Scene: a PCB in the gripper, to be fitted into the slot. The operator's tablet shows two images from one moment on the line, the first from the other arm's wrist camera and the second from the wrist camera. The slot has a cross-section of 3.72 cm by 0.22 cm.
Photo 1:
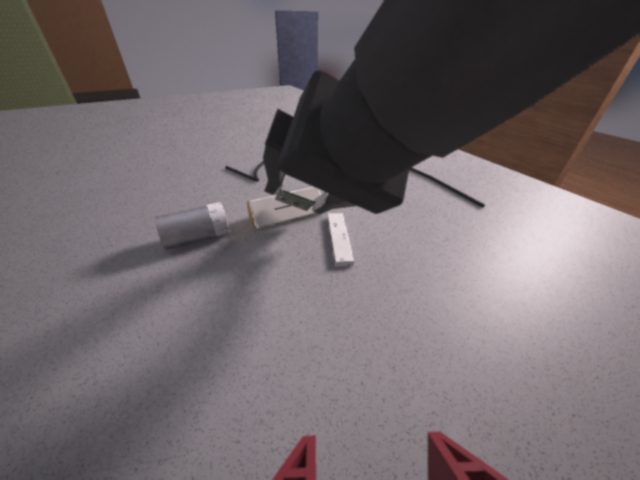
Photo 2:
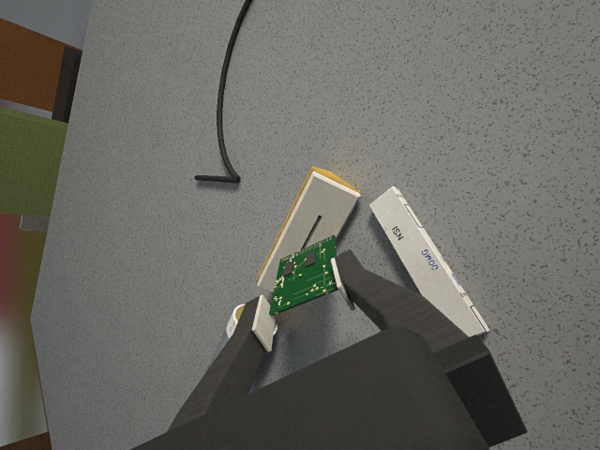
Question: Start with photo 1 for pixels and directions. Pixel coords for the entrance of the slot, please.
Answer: [290, 205]
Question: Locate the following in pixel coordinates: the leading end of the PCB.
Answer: [291, 205]
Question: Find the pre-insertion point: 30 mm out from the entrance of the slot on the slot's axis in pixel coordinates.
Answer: [297, 198]
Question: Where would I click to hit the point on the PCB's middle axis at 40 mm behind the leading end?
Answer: [296, 197]
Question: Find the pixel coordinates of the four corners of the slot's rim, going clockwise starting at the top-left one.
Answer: [274, 208], [305, 200], [306, 202], [274, 210]
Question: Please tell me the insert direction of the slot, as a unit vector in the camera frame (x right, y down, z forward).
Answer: [-0.34, 0.12, 0.93]
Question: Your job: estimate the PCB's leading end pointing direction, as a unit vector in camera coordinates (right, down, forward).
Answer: [-0.22, 0.06, 0.97]
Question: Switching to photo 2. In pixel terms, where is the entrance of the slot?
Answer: [306, 241]
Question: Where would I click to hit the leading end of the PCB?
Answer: [307, 248]
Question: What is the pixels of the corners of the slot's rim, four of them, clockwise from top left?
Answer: [319, 214], [322, 216], [295, 267], [292, 265]
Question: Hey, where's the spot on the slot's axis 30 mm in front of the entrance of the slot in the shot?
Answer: [306, 264]
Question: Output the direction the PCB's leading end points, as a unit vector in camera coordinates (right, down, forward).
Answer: [0.07, -0.47, 0.88]
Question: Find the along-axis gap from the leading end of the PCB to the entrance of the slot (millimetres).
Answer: 5.9 mm
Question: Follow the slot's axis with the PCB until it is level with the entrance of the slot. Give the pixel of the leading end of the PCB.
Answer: [307, 244]
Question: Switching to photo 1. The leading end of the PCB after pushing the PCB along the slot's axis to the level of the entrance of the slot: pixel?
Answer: [289, 206]
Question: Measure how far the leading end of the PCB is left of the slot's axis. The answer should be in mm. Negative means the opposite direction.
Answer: 0.9
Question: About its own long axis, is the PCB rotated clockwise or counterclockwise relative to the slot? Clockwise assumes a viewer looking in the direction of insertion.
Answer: Clockwise
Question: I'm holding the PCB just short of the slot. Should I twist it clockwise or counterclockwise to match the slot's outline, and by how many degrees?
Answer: Counterclockwise, 35 degrees.
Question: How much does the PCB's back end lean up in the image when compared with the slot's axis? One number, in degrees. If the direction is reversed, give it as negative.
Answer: -4
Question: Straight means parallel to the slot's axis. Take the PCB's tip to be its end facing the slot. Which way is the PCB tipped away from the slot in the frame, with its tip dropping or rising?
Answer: rising
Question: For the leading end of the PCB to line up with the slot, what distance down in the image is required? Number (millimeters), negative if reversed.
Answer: -1.2
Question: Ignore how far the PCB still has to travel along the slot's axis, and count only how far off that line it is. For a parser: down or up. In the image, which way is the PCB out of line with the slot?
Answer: down
